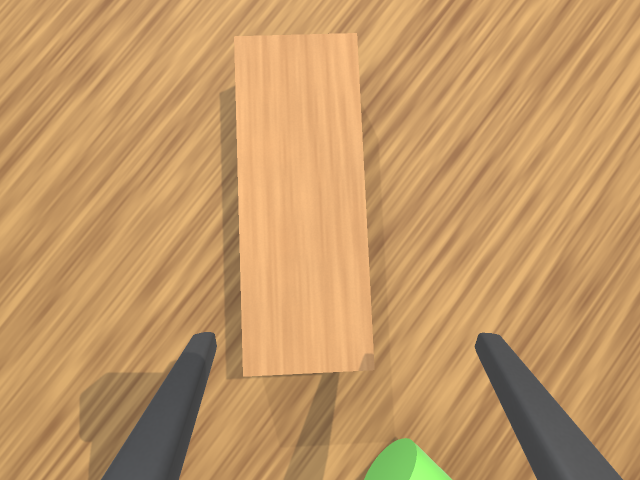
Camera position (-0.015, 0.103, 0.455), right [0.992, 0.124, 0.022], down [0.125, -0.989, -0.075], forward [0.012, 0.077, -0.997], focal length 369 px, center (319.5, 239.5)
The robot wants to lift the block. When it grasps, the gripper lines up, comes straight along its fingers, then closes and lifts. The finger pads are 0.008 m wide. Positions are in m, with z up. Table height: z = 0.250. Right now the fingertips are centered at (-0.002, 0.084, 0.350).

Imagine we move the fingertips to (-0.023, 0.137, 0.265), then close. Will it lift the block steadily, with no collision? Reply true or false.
true
